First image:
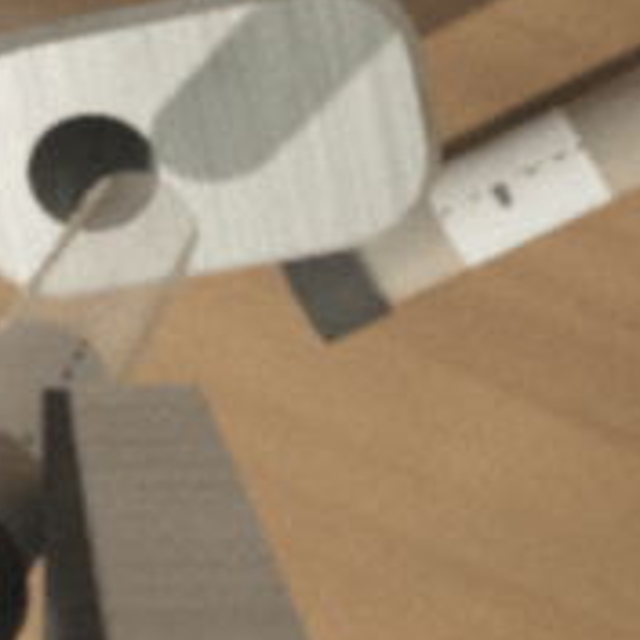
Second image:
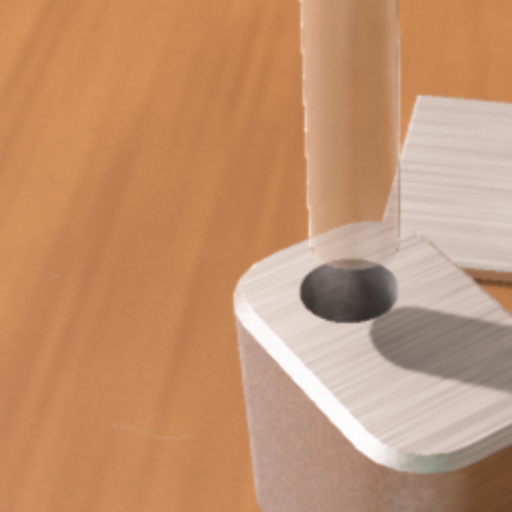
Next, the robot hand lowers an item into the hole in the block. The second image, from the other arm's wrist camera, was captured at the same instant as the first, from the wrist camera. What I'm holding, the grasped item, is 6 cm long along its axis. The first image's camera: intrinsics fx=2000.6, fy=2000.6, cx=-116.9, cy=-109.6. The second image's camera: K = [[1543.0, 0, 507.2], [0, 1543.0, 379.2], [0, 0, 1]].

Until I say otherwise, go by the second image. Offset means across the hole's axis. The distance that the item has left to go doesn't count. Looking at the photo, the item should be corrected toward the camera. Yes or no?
No
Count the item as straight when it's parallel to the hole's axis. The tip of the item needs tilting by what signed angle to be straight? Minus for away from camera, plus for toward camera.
-15.2°
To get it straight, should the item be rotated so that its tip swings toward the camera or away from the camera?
Away from the camera
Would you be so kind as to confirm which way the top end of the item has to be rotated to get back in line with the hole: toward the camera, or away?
Toward
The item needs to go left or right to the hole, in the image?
Left
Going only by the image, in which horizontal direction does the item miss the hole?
Rightward
